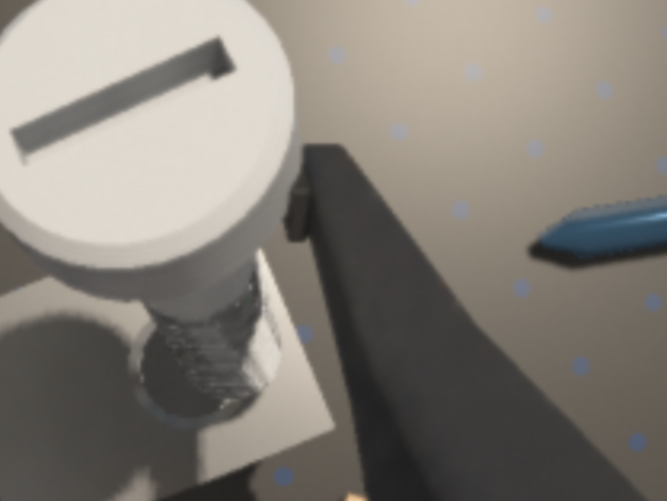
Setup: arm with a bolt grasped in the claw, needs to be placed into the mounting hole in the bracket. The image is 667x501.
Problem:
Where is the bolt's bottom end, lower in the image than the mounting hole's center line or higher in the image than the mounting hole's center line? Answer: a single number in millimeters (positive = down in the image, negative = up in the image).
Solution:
-3

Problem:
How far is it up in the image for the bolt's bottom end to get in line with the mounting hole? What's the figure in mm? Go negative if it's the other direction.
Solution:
-3

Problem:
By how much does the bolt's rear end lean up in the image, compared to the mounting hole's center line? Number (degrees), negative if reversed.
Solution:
+15

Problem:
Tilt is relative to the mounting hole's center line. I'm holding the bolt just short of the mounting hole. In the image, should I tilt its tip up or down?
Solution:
Up

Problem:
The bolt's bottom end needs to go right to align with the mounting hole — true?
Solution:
No

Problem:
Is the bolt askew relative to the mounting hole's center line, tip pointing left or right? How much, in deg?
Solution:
Right, 6 degrees

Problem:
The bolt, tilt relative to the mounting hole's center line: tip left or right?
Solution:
Right

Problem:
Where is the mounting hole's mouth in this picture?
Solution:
(190, 366)

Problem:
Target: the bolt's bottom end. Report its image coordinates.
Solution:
(232, 352)

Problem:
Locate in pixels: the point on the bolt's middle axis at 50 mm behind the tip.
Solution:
(196, 269)

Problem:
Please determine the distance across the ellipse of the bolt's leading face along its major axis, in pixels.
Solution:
94 px

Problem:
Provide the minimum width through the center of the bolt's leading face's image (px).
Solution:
89 px

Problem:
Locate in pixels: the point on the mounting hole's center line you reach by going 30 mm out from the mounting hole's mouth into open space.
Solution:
(184, 368)

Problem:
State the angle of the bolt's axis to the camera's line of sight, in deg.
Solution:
16 degrees

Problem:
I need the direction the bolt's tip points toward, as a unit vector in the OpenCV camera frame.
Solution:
[0.20, 0.43, 0.88]

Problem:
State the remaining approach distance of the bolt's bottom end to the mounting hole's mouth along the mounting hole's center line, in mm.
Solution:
Hard to tell from nearly end-on: probably 0 to 26 mm. A look from the side would settle it.

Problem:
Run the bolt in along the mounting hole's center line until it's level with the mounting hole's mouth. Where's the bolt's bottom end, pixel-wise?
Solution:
(233, 352)
